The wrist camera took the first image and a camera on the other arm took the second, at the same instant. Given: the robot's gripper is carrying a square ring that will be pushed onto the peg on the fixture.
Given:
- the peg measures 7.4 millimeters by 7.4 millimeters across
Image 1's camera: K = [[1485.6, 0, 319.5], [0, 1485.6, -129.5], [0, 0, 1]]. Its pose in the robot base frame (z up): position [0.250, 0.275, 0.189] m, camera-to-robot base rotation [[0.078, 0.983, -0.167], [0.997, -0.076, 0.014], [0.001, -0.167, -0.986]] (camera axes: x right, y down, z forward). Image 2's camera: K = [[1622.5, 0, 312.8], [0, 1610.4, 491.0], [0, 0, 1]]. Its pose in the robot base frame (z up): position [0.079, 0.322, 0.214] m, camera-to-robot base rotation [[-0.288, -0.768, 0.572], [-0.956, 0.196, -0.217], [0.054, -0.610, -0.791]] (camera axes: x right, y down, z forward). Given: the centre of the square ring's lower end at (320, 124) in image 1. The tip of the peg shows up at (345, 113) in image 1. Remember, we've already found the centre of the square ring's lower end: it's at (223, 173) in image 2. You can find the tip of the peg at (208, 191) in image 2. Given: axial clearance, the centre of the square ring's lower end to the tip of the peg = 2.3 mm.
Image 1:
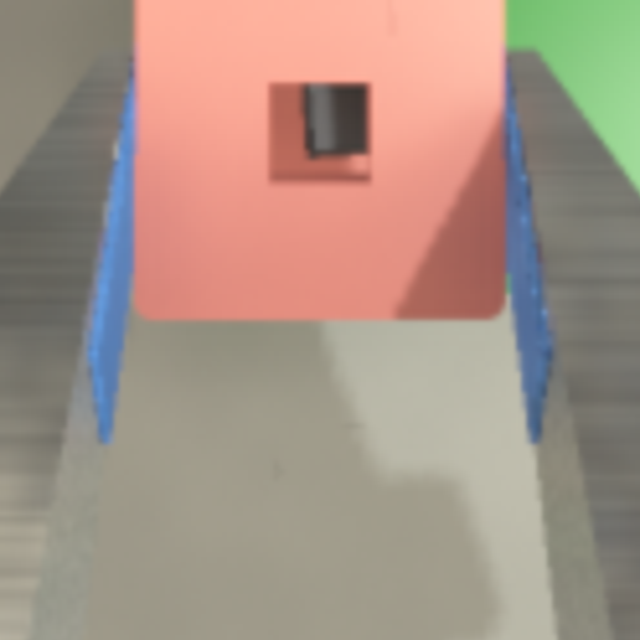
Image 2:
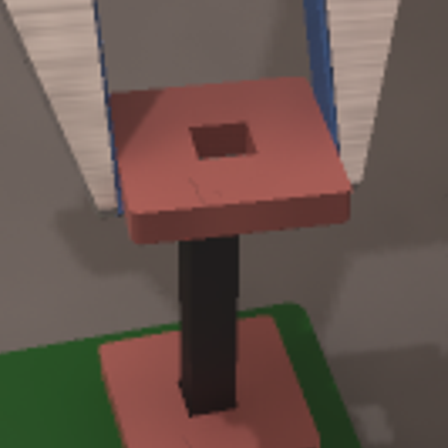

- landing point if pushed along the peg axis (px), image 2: (223, 185)
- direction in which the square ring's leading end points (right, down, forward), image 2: [-0.03, 0.70, 0.71]
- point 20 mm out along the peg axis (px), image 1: (350, 111)

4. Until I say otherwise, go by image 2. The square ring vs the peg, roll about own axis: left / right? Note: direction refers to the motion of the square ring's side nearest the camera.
left

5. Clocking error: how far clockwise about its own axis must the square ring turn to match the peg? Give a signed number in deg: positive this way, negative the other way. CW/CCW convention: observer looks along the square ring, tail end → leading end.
-4
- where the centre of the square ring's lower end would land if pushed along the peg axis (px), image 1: (320, 124)
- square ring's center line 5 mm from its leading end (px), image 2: (222, 143)
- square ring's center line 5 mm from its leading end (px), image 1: (319, 132)

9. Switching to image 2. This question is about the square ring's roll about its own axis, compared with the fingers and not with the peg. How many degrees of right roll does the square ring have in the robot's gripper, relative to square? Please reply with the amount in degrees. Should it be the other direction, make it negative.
0

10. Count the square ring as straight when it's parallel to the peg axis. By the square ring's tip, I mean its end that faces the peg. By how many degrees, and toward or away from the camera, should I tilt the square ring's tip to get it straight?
7 degrees, away from the camera.

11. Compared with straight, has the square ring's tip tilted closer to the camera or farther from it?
Closer to the camera.

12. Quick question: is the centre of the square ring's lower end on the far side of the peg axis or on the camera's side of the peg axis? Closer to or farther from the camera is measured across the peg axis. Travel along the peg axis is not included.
far side

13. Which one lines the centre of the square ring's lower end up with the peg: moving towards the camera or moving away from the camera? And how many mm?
1.4 mm towards

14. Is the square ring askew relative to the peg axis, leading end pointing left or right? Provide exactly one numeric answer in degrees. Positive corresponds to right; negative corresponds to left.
1
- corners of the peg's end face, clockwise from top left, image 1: (310, 82), (375, 77), (381, 144), (315, 149)
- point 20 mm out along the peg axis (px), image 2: (209, 78)

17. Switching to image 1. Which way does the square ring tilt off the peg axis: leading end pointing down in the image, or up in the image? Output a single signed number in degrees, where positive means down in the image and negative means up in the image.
-7

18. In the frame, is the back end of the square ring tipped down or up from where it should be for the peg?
down
